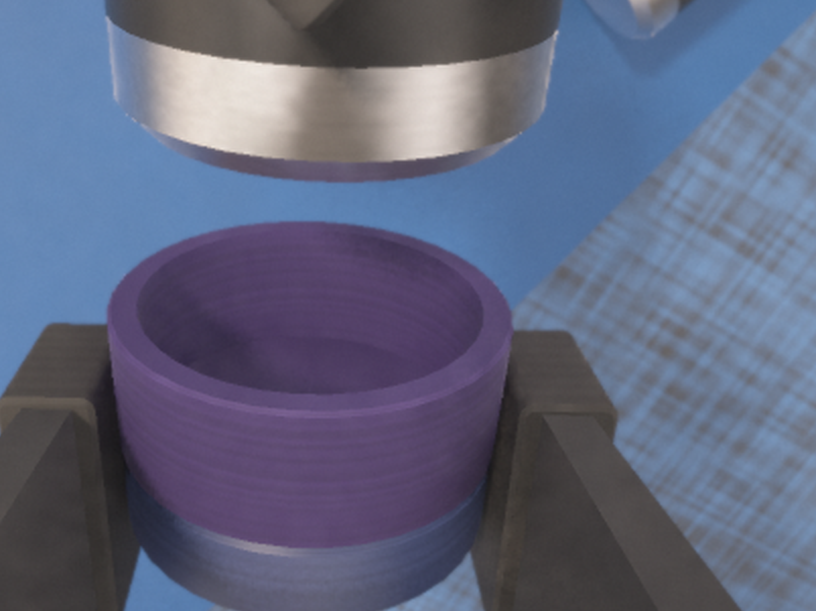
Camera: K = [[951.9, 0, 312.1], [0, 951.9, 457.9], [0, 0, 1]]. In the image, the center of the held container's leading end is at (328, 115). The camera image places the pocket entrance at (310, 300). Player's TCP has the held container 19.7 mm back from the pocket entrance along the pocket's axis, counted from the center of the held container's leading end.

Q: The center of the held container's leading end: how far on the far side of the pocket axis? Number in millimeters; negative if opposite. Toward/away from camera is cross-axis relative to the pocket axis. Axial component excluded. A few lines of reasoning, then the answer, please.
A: Leading end at (328, 115), pocket at (310, 300)
Gap along the axis ≈ 19.7 mm
Pushed straight in, it lands at (319, 351)
Its miss has a component of 50.3 px toward the camera
Scale that way ≈ 5.51 px/mm
Offset = 50.3 / 5.51 = 9.1 mm
Answer: -9.1
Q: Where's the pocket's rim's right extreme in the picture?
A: (482, 305)
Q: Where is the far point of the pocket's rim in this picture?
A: (313, 230)
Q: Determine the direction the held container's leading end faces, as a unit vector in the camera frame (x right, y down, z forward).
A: [-0.03, 0.80, 0.60]
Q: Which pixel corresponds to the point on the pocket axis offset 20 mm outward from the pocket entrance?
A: (316, 75)
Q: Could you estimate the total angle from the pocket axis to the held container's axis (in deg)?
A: 0°
